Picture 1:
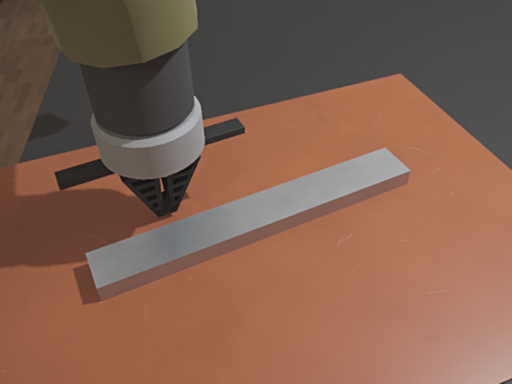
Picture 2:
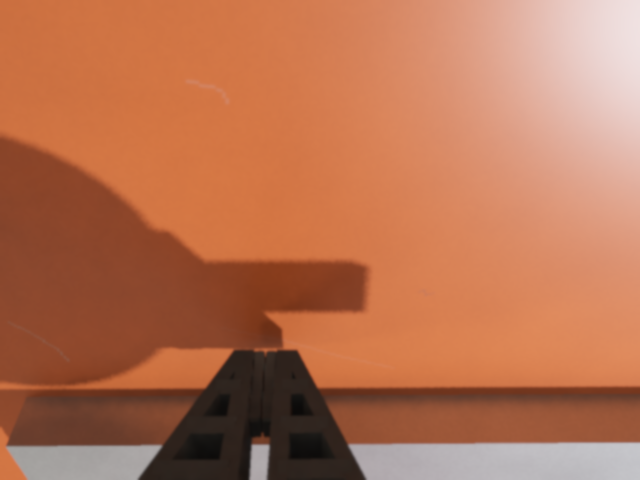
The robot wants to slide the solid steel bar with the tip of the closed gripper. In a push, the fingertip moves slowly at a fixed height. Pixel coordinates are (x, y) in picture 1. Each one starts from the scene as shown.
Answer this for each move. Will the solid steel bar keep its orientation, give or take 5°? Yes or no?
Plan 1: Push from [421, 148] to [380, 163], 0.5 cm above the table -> Yes
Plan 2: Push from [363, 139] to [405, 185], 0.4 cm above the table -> No
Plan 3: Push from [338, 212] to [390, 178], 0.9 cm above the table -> Yes
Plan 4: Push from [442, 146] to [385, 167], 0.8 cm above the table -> Yes
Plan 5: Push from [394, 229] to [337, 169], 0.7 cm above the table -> No
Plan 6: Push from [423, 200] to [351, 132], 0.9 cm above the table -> No
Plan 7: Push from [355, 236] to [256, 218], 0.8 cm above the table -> Yes
